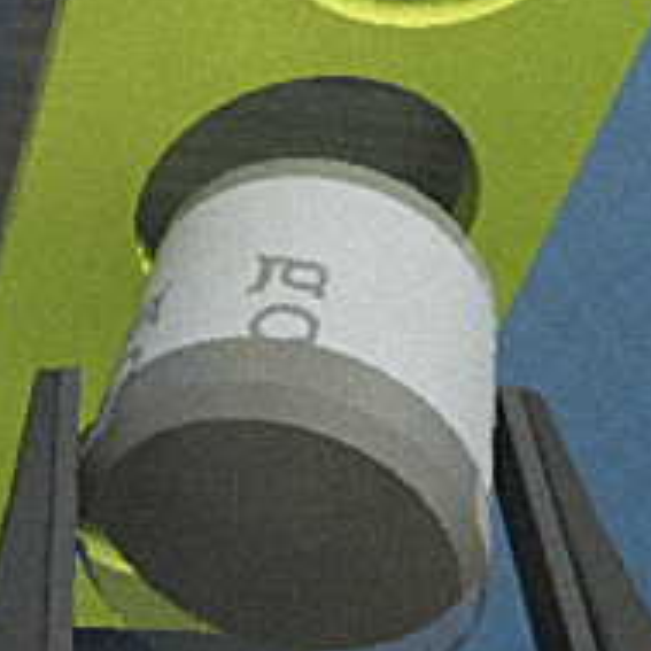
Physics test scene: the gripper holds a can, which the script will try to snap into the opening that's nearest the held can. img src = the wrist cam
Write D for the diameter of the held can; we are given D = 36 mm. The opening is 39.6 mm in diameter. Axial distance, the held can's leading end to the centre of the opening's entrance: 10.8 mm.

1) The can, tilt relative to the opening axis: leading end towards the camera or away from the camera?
away
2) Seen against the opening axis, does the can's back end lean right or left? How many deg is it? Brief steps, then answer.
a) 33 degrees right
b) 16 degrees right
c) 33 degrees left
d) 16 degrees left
Leading end at [322, 291]
30 mm back along its center line: [281, 505]
If it were straight, that would be at [391, 542]
The difference has a component of 95.3 px left
At about 11.27 px/mm, that's 95.3 / 11.27 = 8.5 mm
Its back end leans asin(8.5 / 30) = 16° that way, so its leading end points right
Final answer: d
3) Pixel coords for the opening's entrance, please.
[309, 214]
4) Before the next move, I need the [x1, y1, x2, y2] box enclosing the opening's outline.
[135, 75, 480, 337]
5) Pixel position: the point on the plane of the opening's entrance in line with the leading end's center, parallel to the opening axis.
[303, 220]
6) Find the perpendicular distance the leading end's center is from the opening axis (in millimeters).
1.0
